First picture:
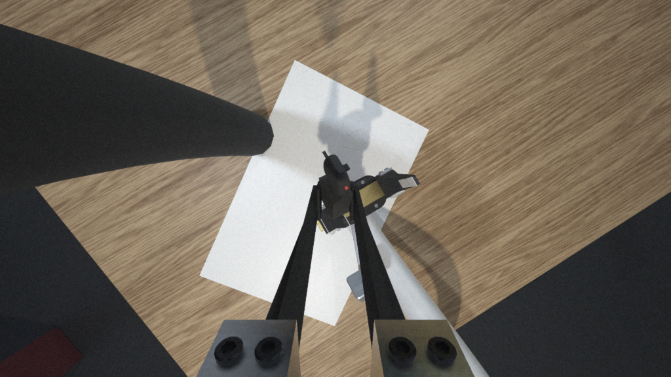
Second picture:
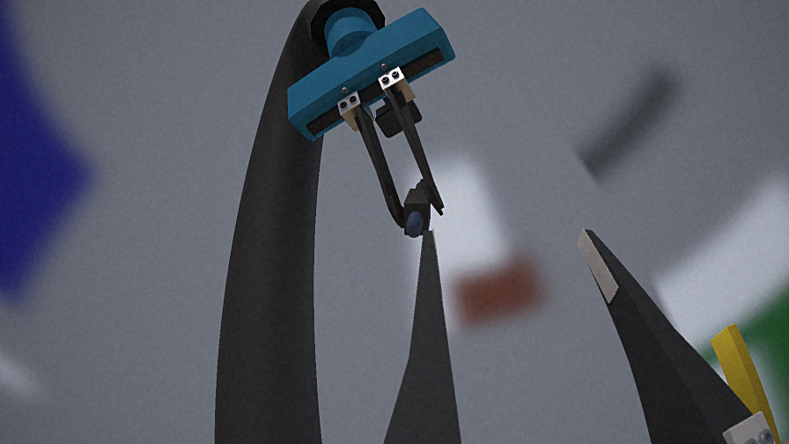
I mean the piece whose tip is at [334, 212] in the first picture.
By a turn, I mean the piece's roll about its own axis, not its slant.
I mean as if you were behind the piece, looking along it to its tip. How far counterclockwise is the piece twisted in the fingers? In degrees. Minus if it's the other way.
28

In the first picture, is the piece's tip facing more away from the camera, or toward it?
Away

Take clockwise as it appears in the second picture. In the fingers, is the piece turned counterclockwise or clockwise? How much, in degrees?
28 degrees clockwise
